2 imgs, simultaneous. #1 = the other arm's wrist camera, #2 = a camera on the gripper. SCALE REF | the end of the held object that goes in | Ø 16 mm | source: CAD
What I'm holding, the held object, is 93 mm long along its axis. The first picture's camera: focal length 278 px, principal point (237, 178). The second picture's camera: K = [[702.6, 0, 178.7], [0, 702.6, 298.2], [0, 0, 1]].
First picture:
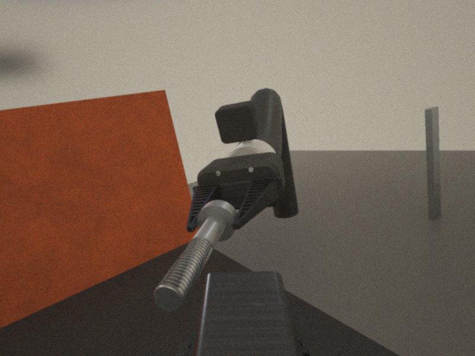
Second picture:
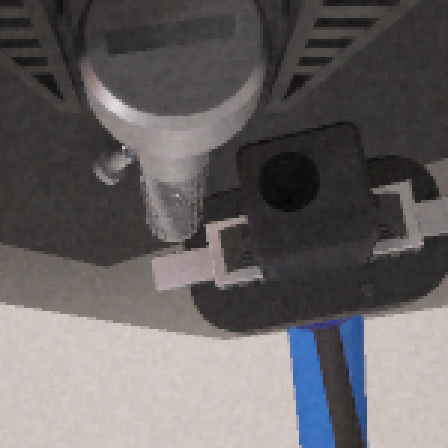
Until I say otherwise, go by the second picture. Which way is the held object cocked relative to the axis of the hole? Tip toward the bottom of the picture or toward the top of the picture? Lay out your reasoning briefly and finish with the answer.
Tip at (173, 216)
50 mm back along its center line: (173, 146)
If it were straight, that would be at (125, 171)
The difference has a component of 23.8 px toward the top of the picture
At about 4.58 px/mm, that's 23.8 / 4.58 = 5.2 mm
Its tail end leans asin(5.2 / 50) = 6° that way, so its tip points toward the bottom of the picture
Answer: Down
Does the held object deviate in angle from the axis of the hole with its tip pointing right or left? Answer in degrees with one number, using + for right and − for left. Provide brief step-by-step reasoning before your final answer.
Tip at (173, 216)
50 mm back along its center line: (173, 146)
If it were straight, that would be at (125, 171)
The difference has a component of 46.3 px right
At about 4.55 px/mm, that's 46.3 / 4.55 = 10.2 mm
Its tail end leans asin(10.2 / 50) = 12° that way, so its tip points left
Answer: -12
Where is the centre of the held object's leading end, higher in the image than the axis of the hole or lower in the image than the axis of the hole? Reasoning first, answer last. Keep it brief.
Tip at (173, 216), hole at (288, 181)
Gap along the axis ≈ 1.8 mm
Pushed straight in, it lands at (175, 217)
Its miss has a component of 30.6 px toward the bottom of the picture
Scale that way ≈ 3.49 px/mm
Offset = 30.6 / 3.49 = 8.8 mm
Answer: Lower
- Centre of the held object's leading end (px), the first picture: (167, 299)
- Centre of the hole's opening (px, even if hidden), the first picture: (235, 305)
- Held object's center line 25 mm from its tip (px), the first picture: (187, 268)
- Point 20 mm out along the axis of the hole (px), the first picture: (235, 276)
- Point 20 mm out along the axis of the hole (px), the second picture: (284, 162)
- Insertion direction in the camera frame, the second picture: [0.20, 0.08, 0.98]
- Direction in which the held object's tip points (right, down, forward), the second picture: [-0.01, 0.18, 0.98]
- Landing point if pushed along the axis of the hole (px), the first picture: (166, 302)
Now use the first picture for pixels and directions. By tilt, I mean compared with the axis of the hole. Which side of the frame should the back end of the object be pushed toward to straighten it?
Left
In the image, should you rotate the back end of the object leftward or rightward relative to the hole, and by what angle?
Leftward, 13°
